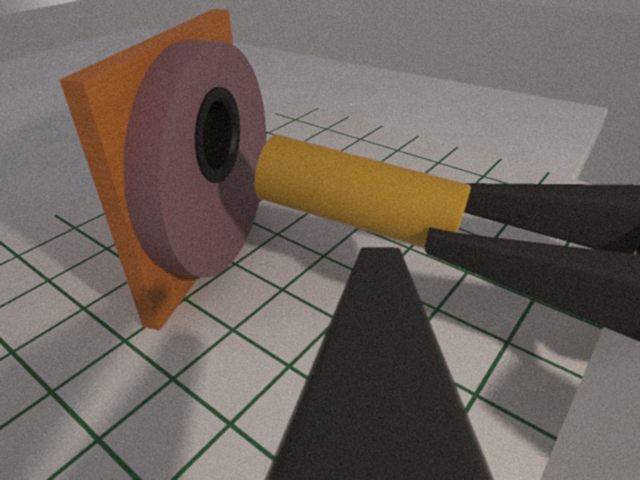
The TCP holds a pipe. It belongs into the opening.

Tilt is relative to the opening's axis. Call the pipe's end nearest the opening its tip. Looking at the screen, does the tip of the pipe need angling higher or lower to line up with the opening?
Lower
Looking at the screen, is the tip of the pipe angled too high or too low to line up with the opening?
Too high
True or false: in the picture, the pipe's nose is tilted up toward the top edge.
True
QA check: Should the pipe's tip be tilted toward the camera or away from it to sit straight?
The tip should be tilted 2° toward the camera.
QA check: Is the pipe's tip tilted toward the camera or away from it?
The tip is tilted 2° away from the camera.
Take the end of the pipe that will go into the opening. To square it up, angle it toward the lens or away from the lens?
Toward the lens
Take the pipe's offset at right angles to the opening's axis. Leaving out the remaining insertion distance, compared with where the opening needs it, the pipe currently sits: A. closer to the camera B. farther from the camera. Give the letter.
A
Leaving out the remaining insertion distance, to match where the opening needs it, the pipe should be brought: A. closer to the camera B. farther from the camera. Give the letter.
B
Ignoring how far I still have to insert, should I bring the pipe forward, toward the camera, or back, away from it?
I should bring it back.
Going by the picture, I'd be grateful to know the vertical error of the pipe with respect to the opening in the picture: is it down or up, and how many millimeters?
Down, 13.6 mm
